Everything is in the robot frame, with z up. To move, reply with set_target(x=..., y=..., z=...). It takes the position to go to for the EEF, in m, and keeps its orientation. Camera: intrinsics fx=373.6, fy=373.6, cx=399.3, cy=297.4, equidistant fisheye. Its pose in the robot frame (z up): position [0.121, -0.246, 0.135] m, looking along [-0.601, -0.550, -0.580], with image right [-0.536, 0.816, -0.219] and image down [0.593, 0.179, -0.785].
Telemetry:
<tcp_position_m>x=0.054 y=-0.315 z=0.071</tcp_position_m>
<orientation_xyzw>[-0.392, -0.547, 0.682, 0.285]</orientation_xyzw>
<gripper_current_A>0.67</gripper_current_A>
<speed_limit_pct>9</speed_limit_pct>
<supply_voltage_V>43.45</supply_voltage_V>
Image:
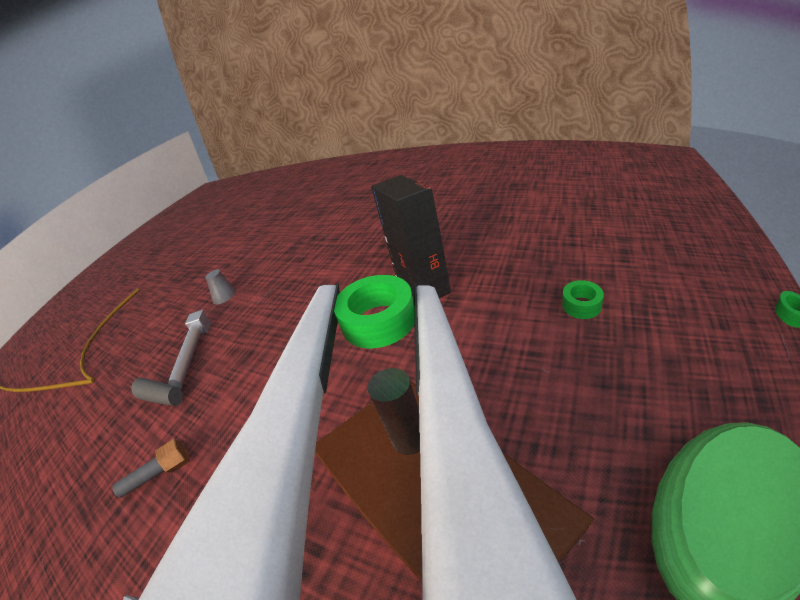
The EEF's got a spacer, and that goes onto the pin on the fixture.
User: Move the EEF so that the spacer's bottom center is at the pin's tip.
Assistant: set_target(x=0.064, y=-0.309, z=0.056)
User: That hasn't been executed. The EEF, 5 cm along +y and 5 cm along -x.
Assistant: set_target(x=0.004, y=-0.265, z=0.071)
